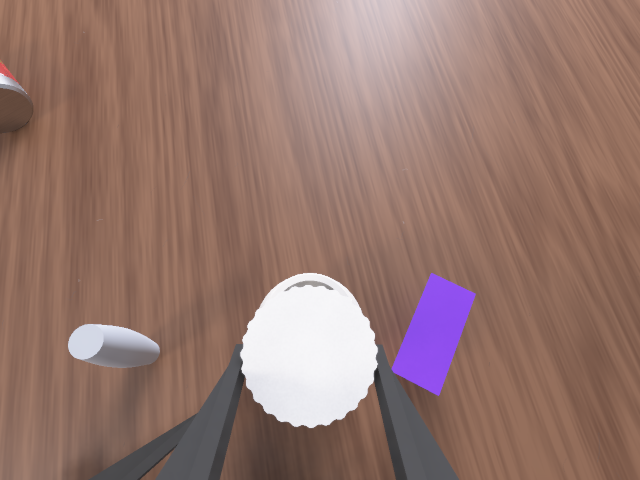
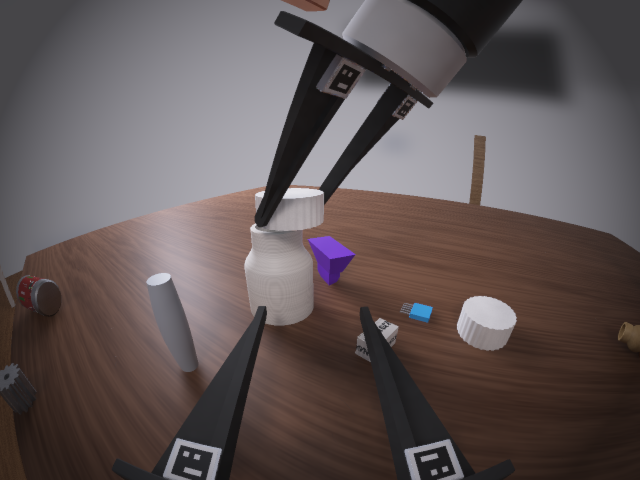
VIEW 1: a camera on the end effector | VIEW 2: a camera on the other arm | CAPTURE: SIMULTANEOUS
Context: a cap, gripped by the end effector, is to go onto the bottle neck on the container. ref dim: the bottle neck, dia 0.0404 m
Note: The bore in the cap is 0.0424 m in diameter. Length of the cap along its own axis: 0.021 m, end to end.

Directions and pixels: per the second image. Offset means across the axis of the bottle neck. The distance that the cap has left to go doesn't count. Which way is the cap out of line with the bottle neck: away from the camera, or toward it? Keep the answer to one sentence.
It is out of line toward the camera.
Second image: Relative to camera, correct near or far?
Far
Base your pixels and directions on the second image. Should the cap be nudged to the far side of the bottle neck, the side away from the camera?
Yes
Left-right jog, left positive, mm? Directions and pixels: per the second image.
10.6 mm
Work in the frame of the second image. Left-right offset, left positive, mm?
-10.6 mm
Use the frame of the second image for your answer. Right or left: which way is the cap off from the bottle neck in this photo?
It's off to the right.
